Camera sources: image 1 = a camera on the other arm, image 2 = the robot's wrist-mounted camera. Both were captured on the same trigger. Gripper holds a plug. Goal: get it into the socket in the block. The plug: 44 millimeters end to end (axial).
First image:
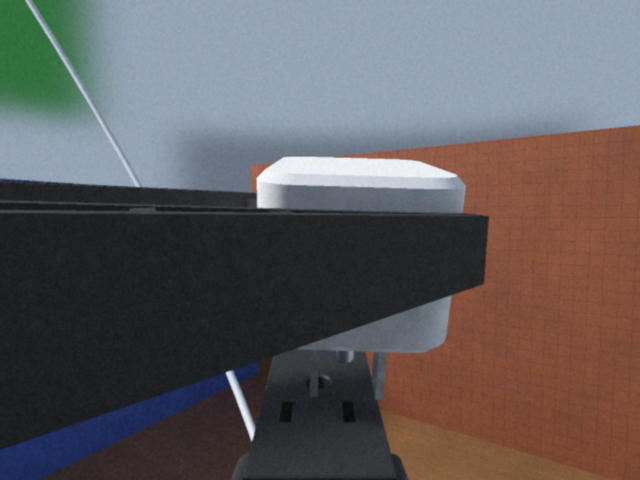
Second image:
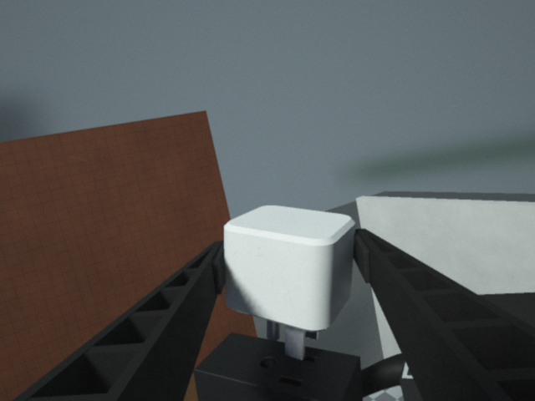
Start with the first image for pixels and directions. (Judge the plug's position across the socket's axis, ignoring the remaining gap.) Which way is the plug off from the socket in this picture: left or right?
right
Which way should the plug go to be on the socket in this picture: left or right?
left
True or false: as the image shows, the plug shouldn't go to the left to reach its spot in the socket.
False
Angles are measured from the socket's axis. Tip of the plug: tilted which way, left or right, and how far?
2° to the left
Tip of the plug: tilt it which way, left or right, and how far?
2° to the right
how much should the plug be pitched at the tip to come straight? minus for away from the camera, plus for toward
+6°
